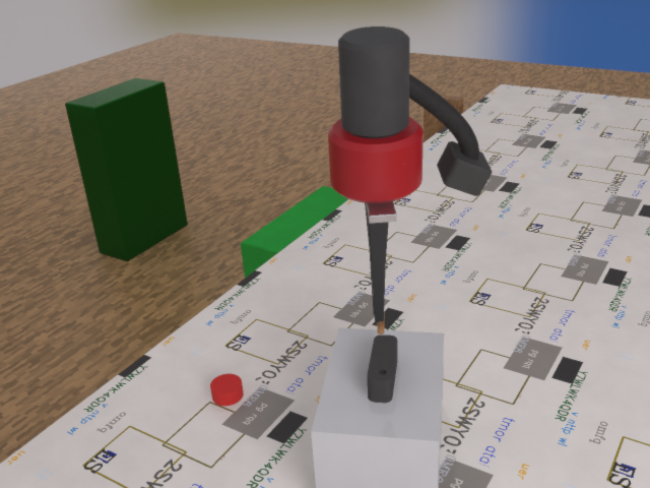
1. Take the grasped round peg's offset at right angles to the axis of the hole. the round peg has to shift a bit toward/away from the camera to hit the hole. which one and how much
toward, 3.4 mm
